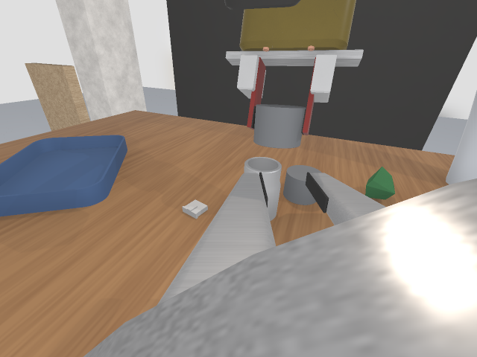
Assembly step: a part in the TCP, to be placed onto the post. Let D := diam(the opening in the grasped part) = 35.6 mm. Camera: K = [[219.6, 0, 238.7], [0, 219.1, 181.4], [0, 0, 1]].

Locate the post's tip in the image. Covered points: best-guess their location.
[263, 163]
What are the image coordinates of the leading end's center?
[276, 142]
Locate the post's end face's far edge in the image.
[264, 156]
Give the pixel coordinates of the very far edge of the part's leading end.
[276, 138]
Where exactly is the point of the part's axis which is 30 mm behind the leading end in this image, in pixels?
[280, 106]
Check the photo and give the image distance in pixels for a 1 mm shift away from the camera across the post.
0.5
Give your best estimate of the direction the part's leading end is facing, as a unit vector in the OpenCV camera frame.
[-0.04, 0.92, 0.38]
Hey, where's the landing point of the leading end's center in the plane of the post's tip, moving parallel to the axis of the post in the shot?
[273, 165]
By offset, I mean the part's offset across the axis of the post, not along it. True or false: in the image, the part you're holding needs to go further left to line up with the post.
True
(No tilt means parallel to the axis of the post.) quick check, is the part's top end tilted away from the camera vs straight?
yes
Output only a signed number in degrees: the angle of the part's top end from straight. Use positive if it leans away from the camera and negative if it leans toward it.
7
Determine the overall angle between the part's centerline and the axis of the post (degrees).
7°
